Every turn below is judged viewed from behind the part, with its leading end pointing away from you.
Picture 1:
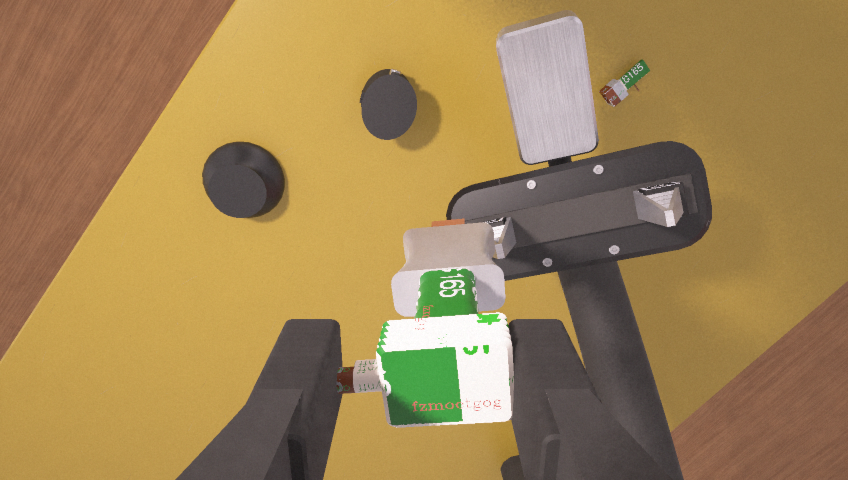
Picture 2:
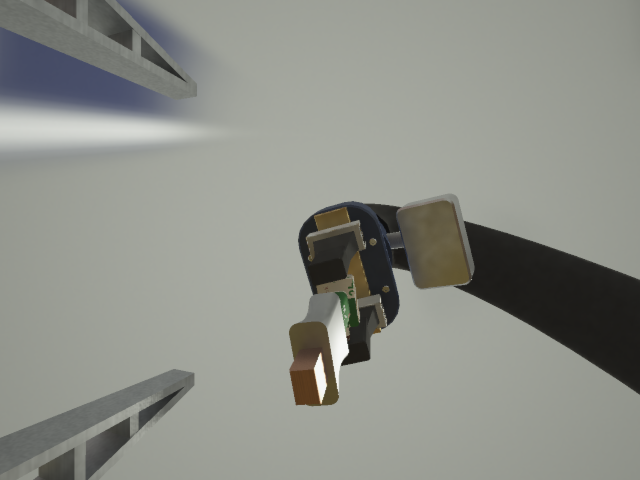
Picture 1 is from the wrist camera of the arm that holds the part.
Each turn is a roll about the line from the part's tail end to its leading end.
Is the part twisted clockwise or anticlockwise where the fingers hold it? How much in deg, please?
Anticlockwise, 6 deg
